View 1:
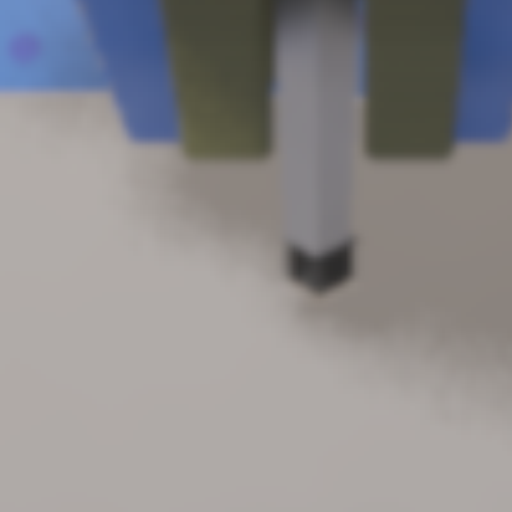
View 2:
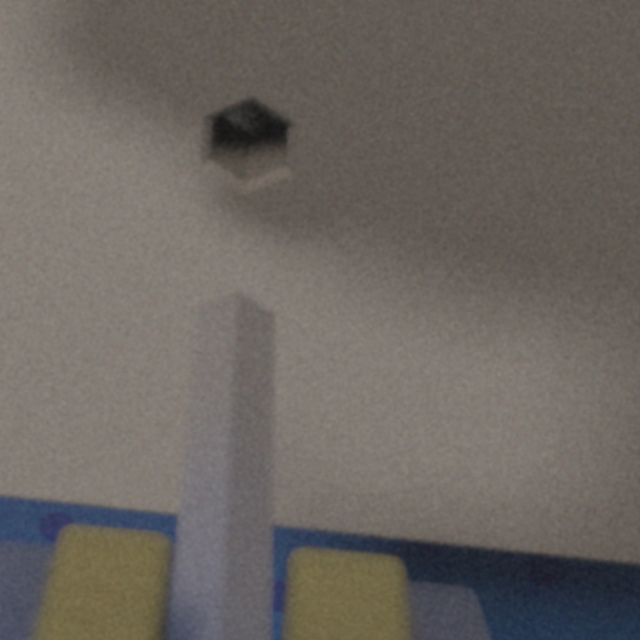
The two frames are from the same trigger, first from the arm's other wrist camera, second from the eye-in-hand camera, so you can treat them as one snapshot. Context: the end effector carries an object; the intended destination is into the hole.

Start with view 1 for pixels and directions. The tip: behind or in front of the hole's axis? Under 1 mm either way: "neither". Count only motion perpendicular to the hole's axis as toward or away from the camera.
In front
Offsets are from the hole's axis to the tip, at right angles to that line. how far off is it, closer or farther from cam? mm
closer, 4 mm
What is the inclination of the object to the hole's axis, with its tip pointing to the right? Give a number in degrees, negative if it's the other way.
-1
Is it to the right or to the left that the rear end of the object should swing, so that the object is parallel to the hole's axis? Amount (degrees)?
1 deg left
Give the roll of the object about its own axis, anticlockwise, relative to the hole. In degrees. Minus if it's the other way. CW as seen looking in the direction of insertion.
+1
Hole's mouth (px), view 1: [320, 259]
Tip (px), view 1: [317, 222]
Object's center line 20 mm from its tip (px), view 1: [317, 137]
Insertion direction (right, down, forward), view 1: [0.00, 0.42, 0.91]
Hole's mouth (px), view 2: [248, 146]
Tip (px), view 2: [234, 327]
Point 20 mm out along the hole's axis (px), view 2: [239, 261]
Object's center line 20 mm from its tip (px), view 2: [226, 490]
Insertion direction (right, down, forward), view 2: [0.11, -0.35, 0.93]
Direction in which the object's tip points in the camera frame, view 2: [0.09, -0.35, 0.93]
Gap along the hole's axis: 23 mm
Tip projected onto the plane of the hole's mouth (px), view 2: [245, 189]
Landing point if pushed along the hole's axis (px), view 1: [320, 298]
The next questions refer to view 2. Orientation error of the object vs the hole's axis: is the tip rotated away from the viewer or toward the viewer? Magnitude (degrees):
0 deg
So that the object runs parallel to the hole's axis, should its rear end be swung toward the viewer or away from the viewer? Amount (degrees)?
0 deg
